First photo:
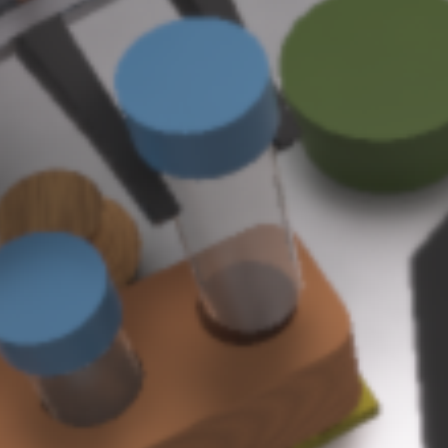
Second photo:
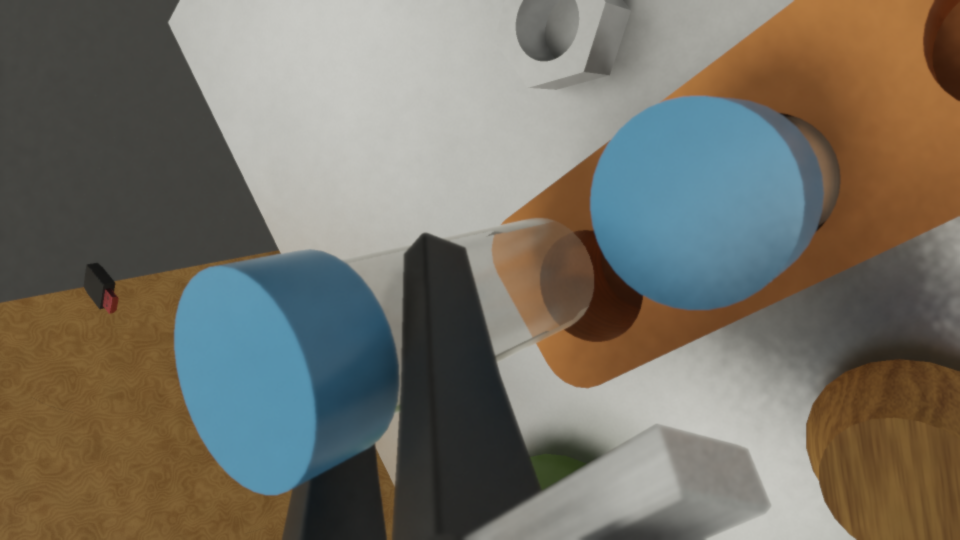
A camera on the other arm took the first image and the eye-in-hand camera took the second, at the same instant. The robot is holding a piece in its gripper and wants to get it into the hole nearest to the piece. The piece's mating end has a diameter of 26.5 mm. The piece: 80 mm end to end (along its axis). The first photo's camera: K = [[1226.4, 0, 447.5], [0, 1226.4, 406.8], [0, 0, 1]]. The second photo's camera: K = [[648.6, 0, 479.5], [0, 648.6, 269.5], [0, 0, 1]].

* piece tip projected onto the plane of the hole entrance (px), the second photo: (572, 264)
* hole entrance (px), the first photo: (247, 302)
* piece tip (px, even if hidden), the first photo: (252, 290)
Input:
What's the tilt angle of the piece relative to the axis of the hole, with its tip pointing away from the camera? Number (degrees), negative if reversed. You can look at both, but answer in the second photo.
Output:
0.0
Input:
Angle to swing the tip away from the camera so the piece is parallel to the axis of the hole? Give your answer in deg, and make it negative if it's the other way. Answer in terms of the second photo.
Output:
0.0
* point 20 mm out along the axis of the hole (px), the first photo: (234, 259)
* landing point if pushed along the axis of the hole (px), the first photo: (260, 318)
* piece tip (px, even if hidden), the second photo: (544, 274)
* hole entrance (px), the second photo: (588, 286)
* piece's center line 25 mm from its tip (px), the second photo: (480, 297)
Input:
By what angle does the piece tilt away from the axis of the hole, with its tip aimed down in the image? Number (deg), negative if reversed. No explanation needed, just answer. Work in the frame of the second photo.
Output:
0.3
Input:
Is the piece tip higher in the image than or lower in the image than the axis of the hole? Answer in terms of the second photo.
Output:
higher
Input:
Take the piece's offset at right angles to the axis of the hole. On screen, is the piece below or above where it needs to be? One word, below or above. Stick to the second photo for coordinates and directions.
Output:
above
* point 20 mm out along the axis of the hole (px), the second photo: (547, 304)
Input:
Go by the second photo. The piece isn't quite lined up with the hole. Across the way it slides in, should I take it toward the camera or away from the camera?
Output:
toward
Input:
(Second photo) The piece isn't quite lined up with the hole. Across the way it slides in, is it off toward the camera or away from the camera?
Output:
away
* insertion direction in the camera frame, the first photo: [0.02, 0.48, 0.88]
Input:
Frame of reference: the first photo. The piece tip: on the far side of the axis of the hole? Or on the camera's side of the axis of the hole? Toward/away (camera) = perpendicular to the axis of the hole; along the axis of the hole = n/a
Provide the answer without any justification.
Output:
camera's side
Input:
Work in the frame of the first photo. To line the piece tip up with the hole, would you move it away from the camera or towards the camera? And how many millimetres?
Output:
6.5 mm away
